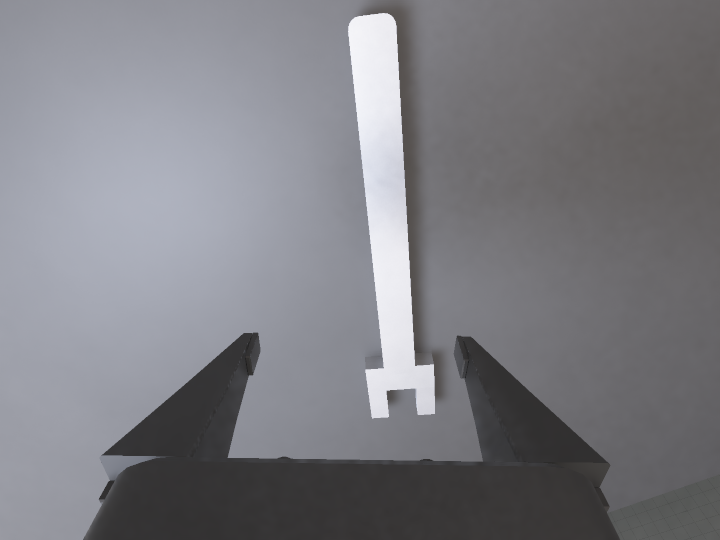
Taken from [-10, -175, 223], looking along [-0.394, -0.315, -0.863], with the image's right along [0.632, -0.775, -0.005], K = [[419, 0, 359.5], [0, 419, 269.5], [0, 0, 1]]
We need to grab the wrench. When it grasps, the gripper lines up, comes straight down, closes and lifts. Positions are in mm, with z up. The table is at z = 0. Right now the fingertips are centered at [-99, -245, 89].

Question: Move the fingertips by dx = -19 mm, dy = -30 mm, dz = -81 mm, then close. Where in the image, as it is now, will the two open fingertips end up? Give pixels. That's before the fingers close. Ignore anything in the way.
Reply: [311, 298] and [440, 300]

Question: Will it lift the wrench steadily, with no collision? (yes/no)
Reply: yes
